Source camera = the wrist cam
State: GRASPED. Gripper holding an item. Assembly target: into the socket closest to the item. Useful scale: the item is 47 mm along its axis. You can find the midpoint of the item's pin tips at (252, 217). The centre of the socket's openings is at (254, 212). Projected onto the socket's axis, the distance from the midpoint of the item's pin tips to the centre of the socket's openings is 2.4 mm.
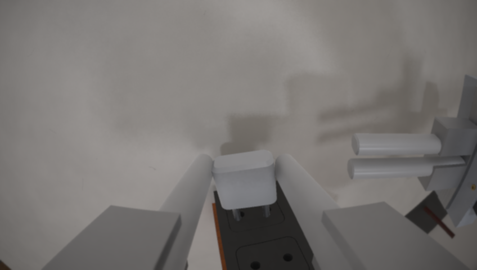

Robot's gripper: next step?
Tilt the item's rear end 7 degrees to the right, pivoting on its tip. Roll it 11 degrees anticlockwise, as seen from its rear end. Shift the item 1.1 mm to the right and 7.1 mm further from the camera. Then push it straight in.
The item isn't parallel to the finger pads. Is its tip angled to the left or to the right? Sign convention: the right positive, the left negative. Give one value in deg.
9
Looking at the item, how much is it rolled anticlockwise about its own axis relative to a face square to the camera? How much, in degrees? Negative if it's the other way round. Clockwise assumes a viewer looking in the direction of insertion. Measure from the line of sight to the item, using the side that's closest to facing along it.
-5
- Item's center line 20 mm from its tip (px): (248, 195)
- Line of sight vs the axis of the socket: 43 degrees
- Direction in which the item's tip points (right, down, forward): [0.16, 0.88, 0.44]
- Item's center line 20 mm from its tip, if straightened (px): (252, 195)
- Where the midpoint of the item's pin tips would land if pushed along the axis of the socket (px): (252, 219)
